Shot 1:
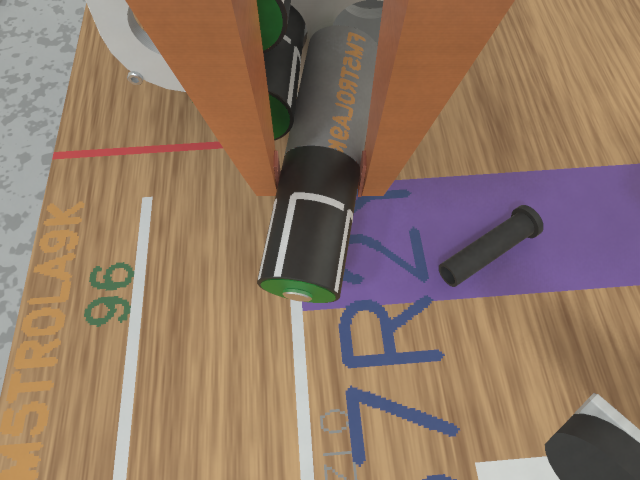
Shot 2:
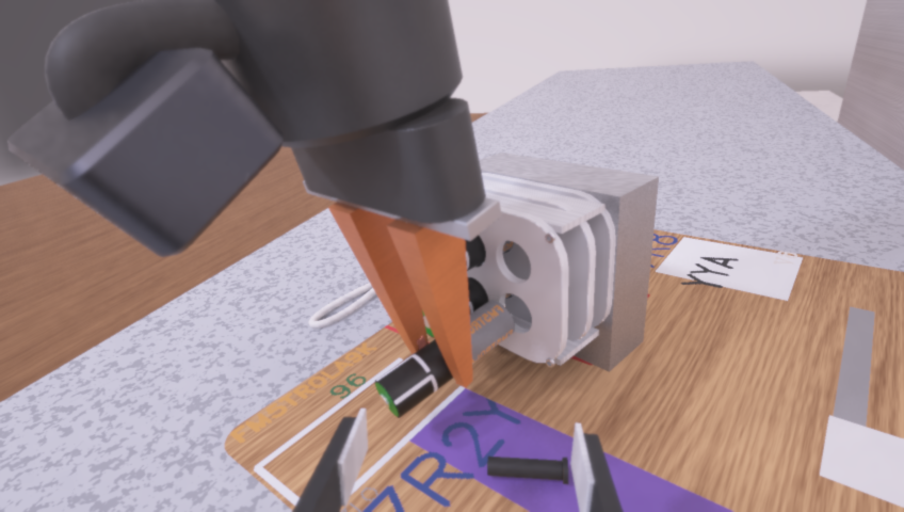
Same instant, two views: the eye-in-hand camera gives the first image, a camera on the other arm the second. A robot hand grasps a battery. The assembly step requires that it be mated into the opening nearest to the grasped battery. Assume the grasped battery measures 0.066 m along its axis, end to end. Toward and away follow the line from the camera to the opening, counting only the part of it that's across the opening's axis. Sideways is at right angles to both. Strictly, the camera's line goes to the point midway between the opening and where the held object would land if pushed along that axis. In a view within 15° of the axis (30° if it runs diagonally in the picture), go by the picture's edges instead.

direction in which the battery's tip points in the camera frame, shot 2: [0.77, -0.47, 0.43]
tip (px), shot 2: x=501, y=316
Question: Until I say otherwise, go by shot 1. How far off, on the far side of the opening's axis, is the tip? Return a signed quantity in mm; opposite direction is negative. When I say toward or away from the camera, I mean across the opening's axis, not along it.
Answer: 3.3
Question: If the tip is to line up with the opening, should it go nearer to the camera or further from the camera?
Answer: nearer
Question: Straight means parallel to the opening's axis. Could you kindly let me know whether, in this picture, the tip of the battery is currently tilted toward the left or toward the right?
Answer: The tip is tilted toward the right.
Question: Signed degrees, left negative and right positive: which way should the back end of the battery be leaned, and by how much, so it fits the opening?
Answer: +6°
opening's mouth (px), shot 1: x=370, y=35
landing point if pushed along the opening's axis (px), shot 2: x=504, y=315
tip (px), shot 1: x=343, y=50
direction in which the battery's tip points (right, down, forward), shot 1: [0.17, -0.93, 0.34]
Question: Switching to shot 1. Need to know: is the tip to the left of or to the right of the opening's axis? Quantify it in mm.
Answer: left, 6.6 mm
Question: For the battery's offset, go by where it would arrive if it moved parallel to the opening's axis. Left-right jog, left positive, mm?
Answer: -6.6 mm
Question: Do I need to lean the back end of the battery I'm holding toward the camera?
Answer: Yes.
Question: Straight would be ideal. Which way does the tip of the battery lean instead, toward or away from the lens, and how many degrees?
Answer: Toward the lens, 10°
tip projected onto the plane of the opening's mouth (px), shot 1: x=344, y=45
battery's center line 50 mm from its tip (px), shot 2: x=415, y=378
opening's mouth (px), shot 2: x=514, y=313
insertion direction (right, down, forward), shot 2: [0.73, -0.35, 0.59]
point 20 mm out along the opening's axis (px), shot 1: x=369, y=91
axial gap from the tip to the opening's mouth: 1.8 mm
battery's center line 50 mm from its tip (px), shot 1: x=310, y=228
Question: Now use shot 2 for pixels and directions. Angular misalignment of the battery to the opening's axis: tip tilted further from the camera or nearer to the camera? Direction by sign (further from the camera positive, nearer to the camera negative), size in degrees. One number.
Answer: -11
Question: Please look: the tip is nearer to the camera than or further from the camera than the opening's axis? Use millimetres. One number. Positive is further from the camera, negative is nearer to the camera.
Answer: 7.1
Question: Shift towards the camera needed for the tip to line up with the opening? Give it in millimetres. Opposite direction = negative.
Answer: 7.1
